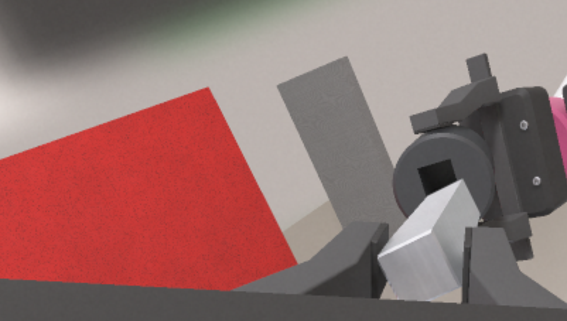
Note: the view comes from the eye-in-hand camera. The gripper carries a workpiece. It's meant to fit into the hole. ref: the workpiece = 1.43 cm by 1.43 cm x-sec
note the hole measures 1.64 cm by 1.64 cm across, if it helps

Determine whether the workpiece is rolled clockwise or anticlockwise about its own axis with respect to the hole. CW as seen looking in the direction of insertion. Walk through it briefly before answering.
Across its leading end, its midline runs from (446, 188) to (462, 220)
Matched to the hole, that would run from (448, 187) to (459, 221)
So it's rolled about 10° anticlockwise
So: anticlockwise
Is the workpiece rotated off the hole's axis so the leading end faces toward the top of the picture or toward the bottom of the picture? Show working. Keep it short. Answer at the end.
Leading end at (454, 204)
50 mm back along its center line: (438, 233)
If it were straight, that would be at (443, 243)
The difference has a component of 9.2 px toward the top of the picture
At about 3.4 px/mm, that's 9.2 / 3.4 = 2.7 mm
Its back end leans asin(2.7 / 50) = 3° that way, so its leading end points toward the bottom of the picture
So: down
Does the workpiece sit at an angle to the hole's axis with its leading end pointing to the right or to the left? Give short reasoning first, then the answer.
Leading end at (454, 204)
50 mm back along its center line: (438, 233)
If it were straight, that would be at (443, 243)
The difference has a component of 5.0 px to the left
At about 3.53 px/mm, that's 5.0 / 3.53 = 1.4 mm
Its back end leans asin(1.4 / 50) = 2° that way, so its leading end points to the right
So: right
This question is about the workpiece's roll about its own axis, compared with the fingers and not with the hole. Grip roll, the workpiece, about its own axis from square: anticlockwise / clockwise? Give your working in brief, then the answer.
Across its leading end, its midline runs from (446, 188) to (462, 220)
Square in the fingers, that would run from (454, 186) to (453, 222)
So it's rolled about 29° anticlockwise
So: anticlockwise
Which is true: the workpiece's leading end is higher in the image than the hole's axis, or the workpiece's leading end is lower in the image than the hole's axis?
higher
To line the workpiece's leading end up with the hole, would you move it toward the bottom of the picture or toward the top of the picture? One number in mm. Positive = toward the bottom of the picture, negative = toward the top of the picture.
2.8
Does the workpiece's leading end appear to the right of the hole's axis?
yes
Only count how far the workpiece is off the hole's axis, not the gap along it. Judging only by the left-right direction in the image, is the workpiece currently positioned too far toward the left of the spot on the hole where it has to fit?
No
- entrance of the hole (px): (438, 180)
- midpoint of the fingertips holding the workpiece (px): (426, 253)
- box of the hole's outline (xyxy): [417, 158, 460, 201]
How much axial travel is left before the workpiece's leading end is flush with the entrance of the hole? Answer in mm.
Can't tell exactly when looking along the axis: roughly 43 to 72 mm. A look from the side would help.
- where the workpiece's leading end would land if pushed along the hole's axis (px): (462, 174)
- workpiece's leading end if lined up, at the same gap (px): (423, 211)
